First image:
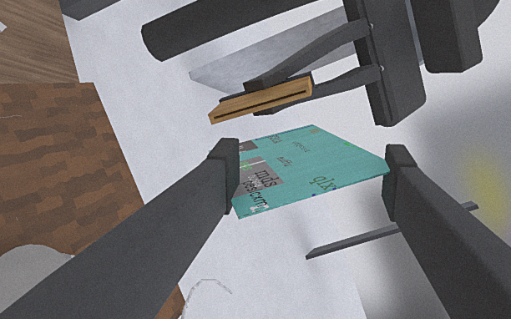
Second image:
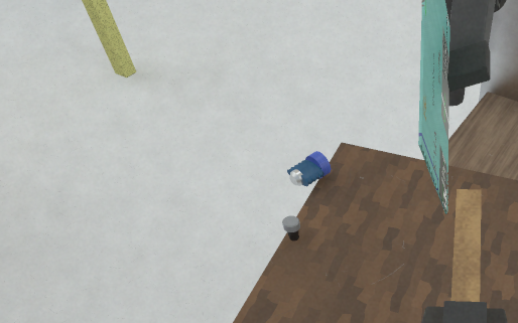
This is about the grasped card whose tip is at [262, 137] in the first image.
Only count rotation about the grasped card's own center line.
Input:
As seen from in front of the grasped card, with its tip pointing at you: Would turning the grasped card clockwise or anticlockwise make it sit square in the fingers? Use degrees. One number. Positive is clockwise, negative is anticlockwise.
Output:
-13
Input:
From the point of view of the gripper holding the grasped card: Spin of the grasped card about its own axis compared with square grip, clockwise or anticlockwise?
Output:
anticlockwise
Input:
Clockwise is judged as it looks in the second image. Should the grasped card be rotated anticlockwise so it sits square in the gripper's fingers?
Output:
yes
